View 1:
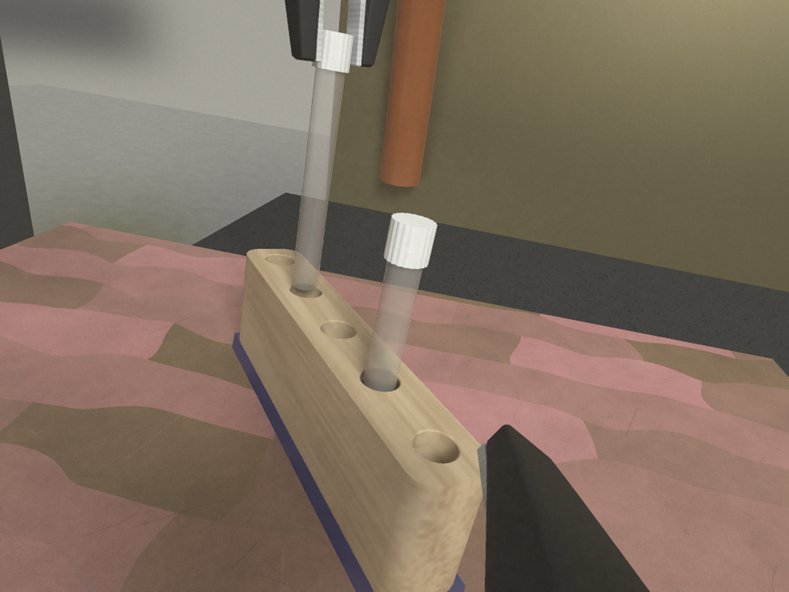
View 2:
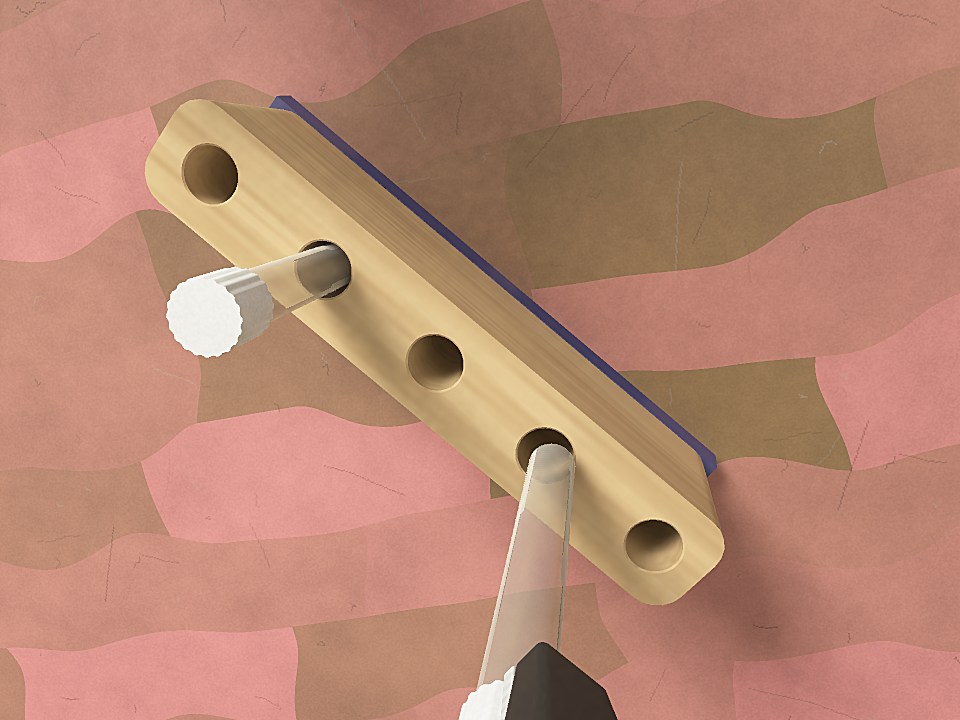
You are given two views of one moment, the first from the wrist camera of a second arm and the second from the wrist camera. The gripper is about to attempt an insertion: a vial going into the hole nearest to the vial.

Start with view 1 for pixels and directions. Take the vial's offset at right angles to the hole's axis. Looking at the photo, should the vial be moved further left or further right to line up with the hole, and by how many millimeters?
Further right, 1.0 mm
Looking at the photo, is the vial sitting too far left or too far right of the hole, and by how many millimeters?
Too far left, 1.0 mm
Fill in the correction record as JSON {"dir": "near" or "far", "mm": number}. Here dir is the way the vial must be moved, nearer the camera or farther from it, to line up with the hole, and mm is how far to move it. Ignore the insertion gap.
{"dir": "near", "mm": 2.3}
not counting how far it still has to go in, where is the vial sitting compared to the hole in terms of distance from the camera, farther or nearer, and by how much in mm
farther, 2.3 mm
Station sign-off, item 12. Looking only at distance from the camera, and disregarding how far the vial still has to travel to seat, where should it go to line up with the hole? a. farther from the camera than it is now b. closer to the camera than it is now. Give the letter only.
b
